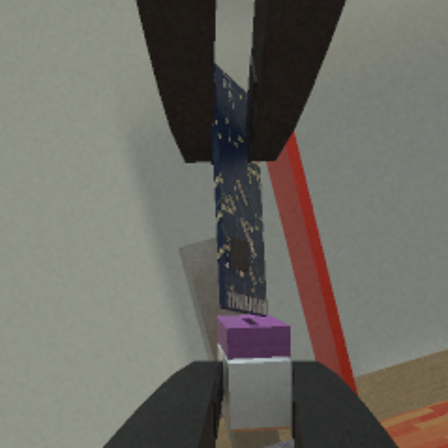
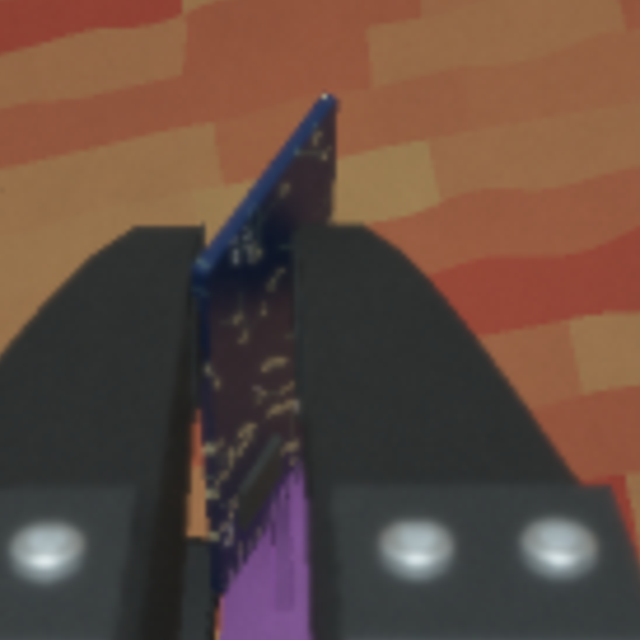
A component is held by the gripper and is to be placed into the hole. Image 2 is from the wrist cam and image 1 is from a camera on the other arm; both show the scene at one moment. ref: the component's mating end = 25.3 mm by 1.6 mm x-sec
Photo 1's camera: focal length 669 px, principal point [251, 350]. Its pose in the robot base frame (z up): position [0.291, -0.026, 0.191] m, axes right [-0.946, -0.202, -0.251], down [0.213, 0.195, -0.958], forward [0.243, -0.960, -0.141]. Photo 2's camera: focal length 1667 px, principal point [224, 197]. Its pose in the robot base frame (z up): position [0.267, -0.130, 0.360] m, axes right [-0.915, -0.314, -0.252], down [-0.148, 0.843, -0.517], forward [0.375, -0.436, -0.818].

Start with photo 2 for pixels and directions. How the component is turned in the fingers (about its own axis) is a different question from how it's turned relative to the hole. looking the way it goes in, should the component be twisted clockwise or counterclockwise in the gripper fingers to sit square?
counterclockwise
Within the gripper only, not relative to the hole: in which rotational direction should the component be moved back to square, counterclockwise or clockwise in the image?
Counterclockwise
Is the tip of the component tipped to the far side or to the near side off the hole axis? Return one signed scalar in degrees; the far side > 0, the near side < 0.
-10.1
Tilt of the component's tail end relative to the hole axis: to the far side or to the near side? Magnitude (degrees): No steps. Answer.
10.1 deg to the far side
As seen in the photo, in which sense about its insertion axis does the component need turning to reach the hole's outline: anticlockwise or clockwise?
anticlockwise
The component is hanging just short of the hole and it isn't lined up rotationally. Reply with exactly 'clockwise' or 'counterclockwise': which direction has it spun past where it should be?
clockwise
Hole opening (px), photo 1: [249, 320]
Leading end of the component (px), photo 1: [245, 312]
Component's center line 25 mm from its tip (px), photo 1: [240, 213]
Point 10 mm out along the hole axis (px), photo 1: [248, 280]
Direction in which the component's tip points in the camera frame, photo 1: [0.05, 1.00, -0.05]
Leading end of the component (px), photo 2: [271, 511]
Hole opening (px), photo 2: [280, 501]
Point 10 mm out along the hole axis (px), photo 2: [280, 469]
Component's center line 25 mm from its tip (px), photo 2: [269, 387]
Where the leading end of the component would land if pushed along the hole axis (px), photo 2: [271, 518]
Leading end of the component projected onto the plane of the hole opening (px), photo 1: [245, 321]
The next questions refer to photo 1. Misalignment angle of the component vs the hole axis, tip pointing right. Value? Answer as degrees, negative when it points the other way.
+0.7
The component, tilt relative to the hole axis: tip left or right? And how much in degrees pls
0.7 deg right
